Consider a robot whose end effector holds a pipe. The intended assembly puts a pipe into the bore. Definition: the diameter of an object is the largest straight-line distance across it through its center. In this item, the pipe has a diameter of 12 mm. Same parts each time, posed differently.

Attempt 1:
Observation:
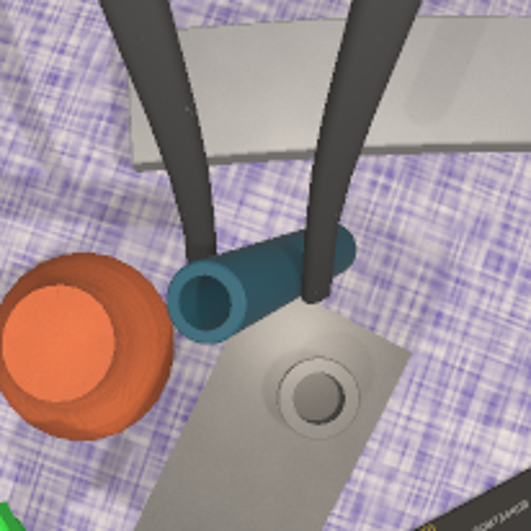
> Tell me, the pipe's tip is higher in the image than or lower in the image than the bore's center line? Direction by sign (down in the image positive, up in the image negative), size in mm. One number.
-34.2

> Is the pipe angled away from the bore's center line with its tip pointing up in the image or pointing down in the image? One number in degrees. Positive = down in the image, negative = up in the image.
-13
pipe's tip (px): (330, 248)

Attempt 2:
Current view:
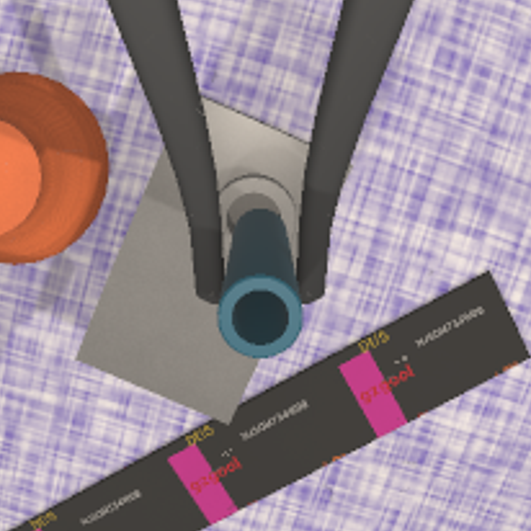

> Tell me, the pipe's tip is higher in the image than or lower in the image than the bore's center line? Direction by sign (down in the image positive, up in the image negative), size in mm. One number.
1.6

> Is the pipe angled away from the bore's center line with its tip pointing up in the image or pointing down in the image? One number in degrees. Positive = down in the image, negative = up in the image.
0
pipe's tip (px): (260, 234)

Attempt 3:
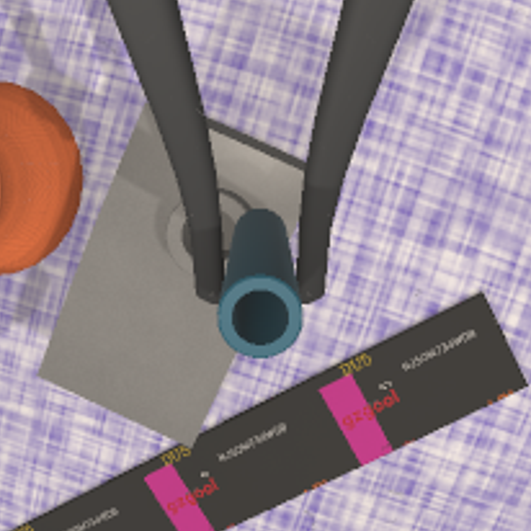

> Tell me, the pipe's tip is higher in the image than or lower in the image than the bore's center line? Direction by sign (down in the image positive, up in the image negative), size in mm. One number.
-0.6

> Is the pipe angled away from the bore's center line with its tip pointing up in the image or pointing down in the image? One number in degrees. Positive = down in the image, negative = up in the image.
0
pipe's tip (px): (260, 234)

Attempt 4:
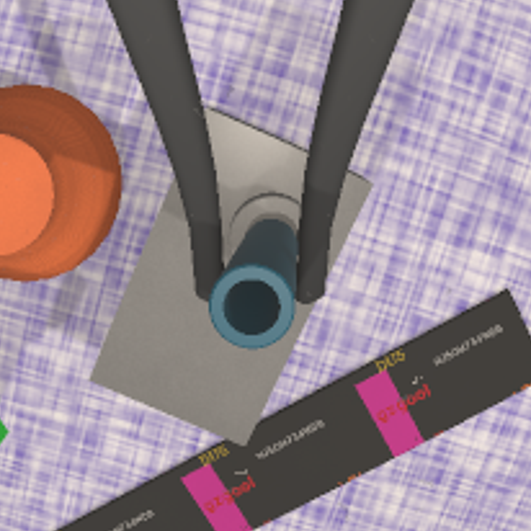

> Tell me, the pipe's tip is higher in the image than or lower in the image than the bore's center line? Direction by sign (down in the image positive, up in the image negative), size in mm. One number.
-0.1

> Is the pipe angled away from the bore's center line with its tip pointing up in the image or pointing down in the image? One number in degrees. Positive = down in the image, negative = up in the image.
3
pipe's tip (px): (270, 244)

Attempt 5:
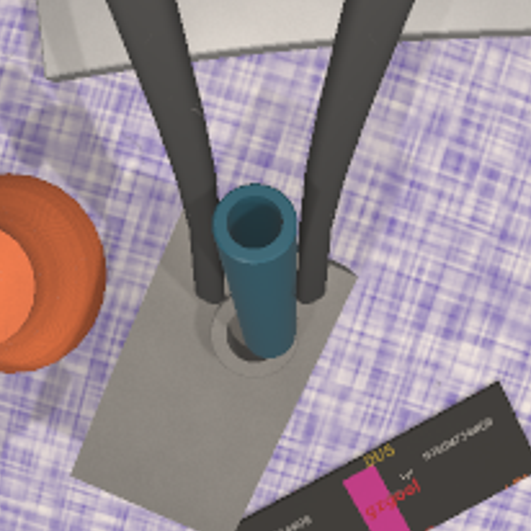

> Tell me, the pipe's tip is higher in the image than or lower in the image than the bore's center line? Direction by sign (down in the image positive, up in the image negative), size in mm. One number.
-1.0

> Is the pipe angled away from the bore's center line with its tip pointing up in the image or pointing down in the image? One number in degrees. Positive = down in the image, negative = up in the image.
21
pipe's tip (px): (269, 332)

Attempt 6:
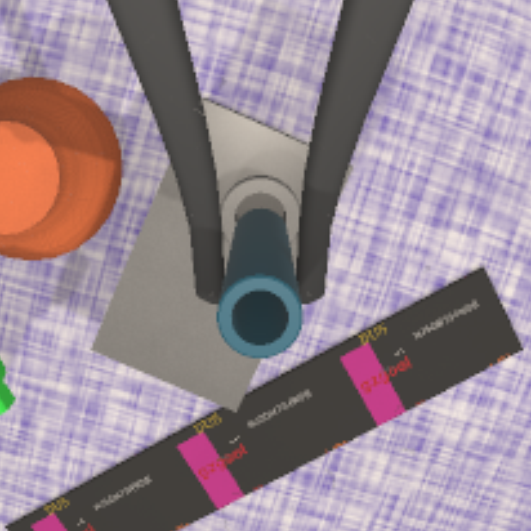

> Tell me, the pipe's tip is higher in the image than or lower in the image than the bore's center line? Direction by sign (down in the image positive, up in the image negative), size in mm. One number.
0.2

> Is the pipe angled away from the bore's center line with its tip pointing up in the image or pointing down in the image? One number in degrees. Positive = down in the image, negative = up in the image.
0
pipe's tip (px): (260, 234)
